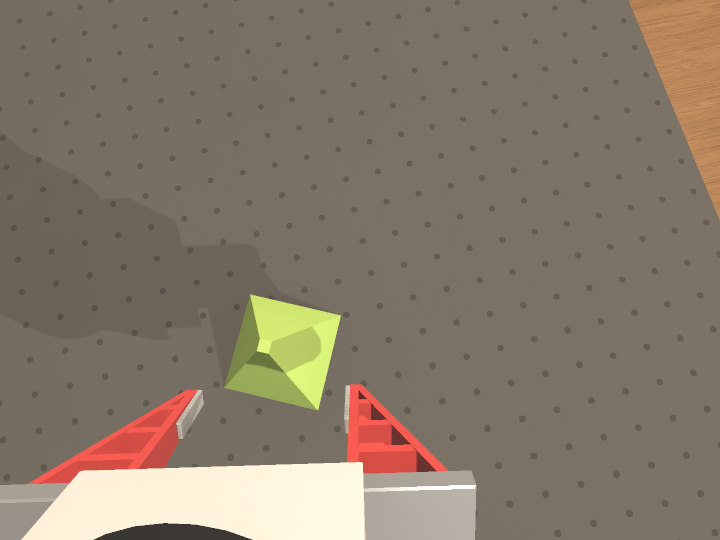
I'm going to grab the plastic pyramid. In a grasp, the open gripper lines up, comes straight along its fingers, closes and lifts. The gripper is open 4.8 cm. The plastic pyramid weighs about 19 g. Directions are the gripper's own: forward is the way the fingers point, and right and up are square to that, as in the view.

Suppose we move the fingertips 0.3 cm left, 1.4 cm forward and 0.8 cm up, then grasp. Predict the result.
It's held firmly, and lifts cleanly.
